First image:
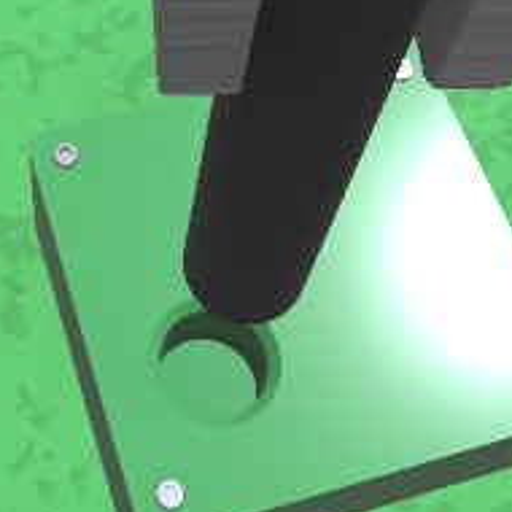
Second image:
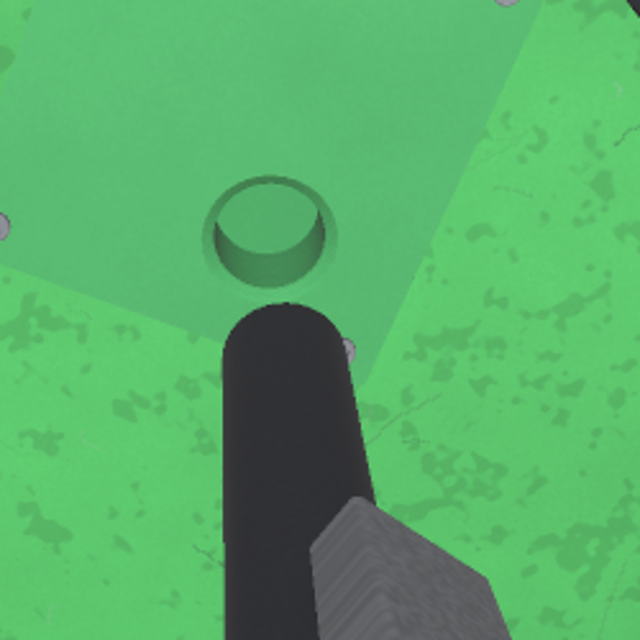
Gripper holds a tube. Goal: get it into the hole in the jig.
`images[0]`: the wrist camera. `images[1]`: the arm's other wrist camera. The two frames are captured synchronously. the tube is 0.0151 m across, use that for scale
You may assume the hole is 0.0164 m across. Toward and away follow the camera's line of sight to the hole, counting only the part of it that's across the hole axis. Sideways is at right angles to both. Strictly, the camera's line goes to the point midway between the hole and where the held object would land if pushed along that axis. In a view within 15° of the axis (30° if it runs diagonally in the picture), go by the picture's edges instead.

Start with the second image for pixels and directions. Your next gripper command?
It's lined up and straight, so slide it straight in.
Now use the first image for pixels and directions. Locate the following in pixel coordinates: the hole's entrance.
(214, 359)
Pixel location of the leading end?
(244, 264)
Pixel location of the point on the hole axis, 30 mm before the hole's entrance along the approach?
(235, 291)
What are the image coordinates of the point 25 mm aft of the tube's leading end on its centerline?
(270, 178)
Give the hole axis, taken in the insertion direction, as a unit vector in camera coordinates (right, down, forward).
[0.01, 0.53, 0.85]
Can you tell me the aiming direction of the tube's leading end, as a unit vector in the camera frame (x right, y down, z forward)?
[0.01, 0.53, 0.85]
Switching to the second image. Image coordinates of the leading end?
(284, 360)
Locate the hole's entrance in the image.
(269, 240)
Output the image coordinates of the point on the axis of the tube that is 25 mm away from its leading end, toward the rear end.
(294, 460)
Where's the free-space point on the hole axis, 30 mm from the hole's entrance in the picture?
(277, 321)
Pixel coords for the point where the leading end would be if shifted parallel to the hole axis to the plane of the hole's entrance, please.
(272, 242)
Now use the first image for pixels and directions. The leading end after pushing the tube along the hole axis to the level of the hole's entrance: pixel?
(214, 363)
